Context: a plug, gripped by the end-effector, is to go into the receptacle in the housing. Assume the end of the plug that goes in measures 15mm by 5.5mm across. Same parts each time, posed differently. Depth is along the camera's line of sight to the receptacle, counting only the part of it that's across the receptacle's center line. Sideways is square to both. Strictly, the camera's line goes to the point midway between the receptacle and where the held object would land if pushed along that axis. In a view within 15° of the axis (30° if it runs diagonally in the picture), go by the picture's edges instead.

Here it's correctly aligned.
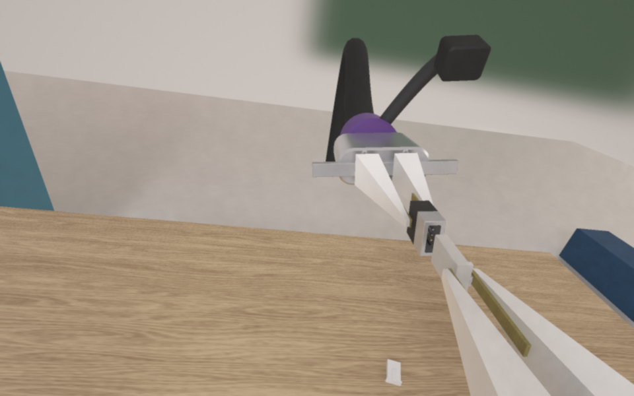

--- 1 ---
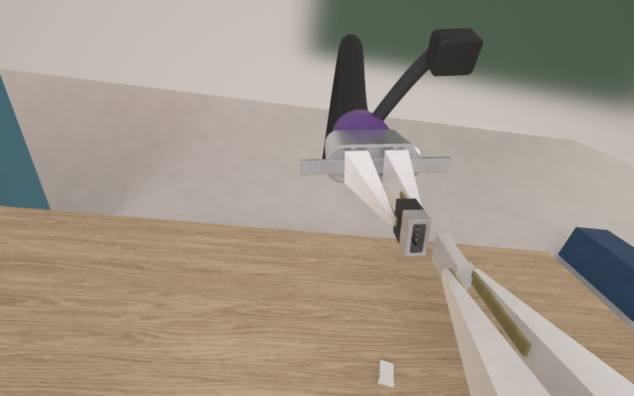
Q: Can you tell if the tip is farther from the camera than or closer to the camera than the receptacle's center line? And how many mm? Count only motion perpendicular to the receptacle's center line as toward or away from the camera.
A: Farther, 7.5 mm
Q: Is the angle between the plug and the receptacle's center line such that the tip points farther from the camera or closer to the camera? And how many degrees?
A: Closer, 1°

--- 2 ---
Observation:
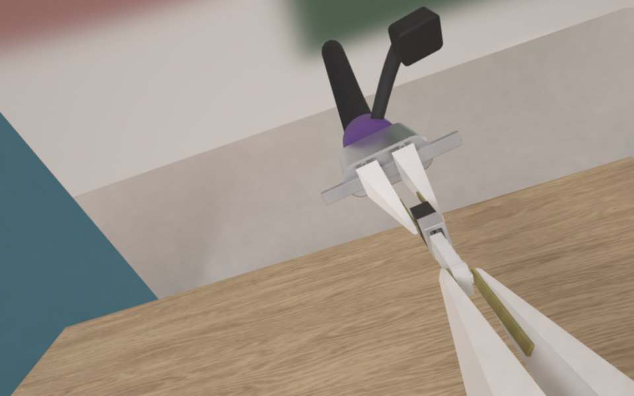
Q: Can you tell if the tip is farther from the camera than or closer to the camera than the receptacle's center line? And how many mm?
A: Closer, 3.9 mm
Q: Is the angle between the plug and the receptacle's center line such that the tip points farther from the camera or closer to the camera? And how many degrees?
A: Closer, 5°

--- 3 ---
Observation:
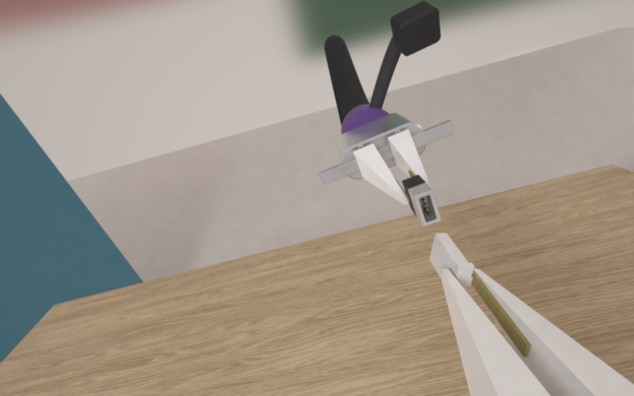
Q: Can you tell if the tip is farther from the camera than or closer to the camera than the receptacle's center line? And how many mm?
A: Farther, 2.8 mm
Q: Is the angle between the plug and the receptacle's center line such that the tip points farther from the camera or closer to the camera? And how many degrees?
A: Closer, 3°

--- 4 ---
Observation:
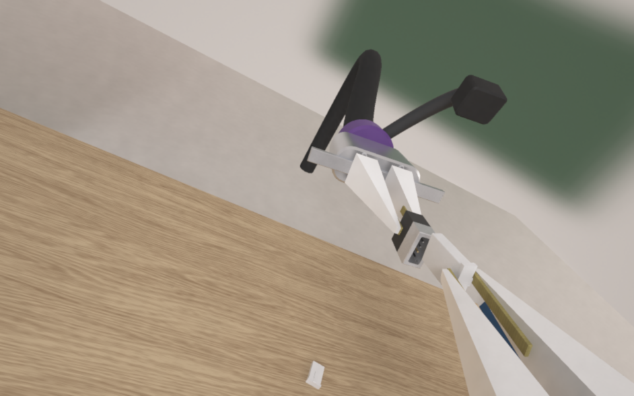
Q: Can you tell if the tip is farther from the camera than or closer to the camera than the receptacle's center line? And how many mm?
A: Closer, 6.0 mm
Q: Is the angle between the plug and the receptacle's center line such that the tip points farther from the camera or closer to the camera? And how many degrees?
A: Closer, 8°

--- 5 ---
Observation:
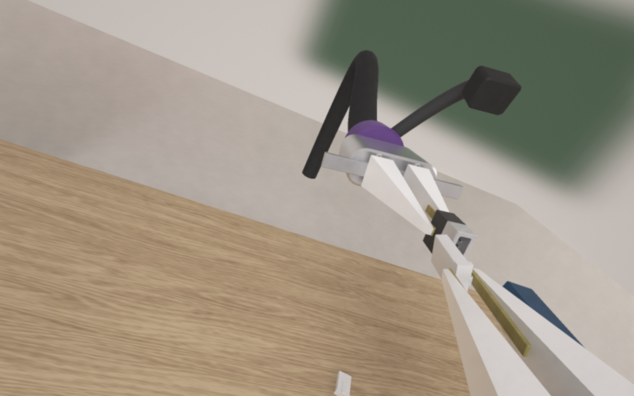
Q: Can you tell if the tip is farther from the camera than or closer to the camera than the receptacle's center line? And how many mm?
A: Closer, 9.6 mm
